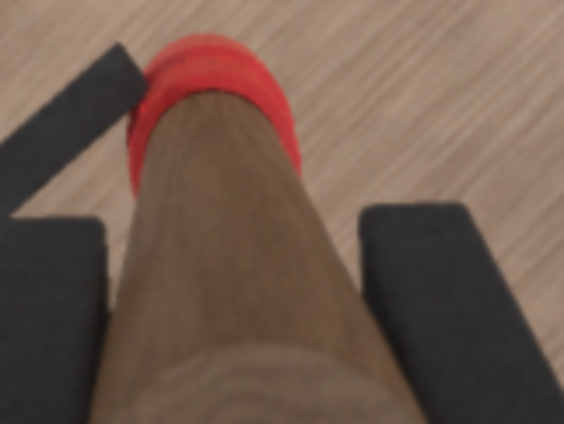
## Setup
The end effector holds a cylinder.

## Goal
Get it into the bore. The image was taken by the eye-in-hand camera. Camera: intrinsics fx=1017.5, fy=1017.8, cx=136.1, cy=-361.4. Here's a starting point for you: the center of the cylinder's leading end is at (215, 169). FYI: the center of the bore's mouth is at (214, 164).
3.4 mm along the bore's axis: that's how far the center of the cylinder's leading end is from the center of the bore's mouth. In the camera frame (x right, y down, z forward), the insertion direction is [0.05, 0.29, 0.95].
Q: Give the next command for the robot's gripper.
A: It's lined up and straight, so slide it straight in.
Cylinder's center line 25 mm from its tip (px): (221, 216)
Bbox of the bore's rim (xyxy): [144, 88, 285, 244]
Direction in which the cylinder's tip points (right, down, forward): [0.05, 0.30, 0.95]
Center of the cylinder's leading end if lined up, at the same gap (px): (215, 169)
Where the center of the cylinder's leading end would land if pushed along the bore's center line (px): (214, 164)
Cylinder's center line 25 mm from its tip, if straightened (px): (222, 217)
